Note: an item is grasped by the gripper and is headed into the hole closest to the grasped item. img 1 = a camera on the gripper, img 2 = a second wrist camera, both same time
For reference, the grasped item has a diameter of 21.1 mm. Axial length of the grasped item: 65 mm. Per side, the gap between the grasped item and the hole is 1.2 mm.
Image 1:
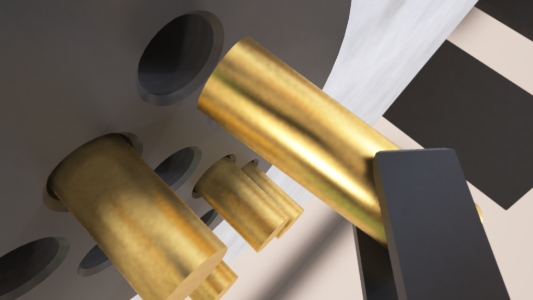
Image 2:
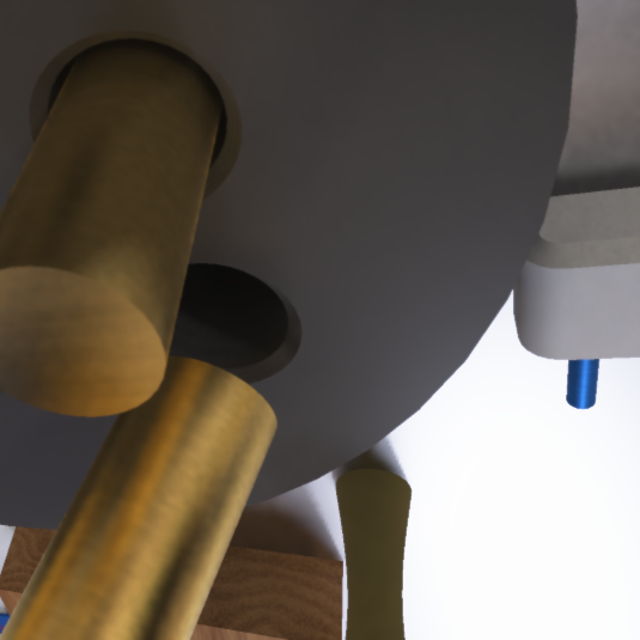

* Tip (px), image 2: (206, 401)
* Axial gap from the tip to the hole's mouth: 11.1 mm
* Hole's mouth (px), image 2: (208, 328)
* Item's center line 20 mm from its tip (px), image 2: (151, 518)
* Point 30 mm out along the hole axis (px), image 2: (178, 494)
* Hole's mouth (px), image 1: (183, 61)
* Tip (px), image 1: (224, 74)
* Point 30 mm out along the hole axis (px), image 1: (270, 138)
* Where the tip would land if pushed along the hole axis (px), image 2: (215, 346)
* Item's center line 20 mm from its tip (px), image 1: (292, 124)
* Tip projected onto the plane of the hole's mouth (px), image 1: (193, 48)

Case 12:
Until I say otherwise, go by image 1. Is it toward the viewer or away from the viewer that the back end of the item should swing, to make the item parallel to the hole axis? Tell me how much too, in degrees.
Toward, 16°

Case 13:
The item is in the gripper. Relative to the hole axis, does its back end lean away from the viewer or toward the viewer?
Away
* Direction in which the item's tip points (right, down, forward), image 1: [-0.81, -0.59, 0.00]

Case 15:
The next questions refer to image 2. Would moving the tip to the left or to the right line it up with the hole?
Left

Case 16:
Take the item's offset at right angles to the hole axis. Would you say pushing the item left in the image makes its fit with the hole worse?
No
